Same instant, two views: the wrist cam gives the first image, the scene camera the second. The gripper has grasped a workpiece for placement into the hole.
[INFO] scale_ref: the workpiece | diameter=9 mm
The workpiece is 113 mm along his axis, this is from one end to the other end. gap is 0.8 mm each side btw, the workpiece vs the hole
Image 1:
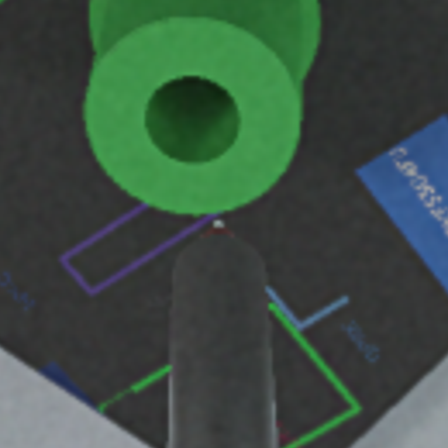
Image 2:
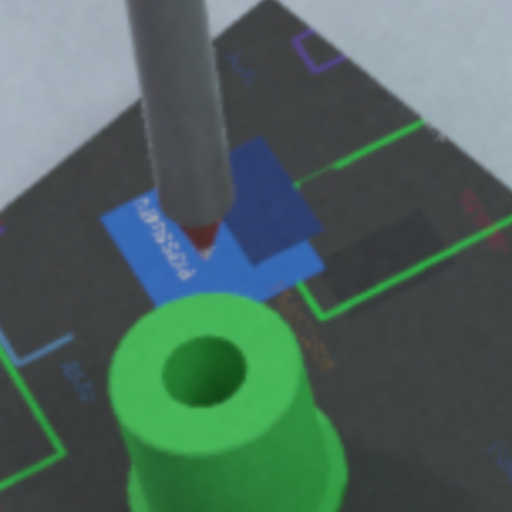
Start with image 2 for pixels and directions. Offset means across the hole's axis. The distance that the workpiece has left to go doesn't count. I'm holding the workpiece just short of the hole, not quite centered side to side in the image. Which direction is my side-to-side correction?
Leftward.

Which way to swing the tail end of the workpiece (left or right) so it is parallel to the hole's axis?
left

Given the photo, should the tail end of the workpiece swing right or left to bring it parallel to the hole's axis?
left

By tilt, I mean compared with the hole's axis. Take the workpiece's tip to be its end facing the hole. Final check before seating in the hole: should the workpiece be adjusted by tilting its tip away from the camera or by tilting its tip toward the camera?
It should be adjusted by tilting its tip 3° away from the camera.

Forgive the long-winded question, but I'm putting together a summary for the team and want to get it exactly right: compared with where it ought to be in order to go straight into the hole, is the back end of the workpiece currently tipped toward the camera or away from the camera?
Away

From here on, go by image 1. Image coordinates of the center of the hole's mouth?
(192, 120)

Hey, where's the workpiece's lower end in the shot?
(218, 225)

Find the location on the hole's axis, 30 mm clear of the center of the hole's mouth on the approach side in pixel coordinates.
(175, 257)

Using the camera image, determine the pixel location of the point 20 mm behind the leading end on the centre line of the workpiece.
(220, 317)

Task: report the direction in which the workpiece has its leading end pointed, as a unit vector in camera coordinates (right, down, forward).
[-0.04, -0.55, 0.84]

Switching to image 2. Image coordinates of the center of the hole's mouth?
(204, 371)

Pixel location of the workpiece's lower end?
(205, 256)

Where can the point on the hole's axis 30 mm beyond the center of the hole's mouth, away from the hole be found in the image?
(164, 241)

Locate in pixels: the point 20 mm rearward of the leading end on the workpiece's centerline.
(189, 154)

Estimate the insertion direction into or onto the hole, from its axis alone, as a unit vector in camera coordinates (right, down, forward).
[0.00, 0.56, 0.83]

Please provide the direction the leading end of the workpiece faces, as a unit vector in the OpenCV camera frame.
[-0.05, 0.61, 0.79]

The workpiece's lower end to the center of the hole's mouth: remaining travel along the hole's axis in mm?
25.3 mm

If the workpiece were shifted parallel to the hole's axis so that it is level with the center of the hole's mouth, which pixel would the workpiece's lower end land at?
(237, 366)

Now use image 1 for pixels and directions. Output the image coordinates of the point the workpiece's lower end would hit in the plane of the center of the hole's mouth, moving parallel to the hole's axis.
(228, 112)

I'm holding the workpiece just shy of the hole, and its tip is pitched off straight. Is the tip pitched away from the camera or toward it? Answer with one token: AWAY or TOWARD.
AWAY

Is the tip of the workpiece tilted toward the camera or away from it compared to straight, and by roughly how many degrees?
Away from the camera, 5°

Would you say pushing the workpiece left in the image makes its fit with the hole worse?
No

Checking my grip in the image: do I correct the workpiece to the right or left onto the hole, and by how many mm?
Left, 3.9 mm
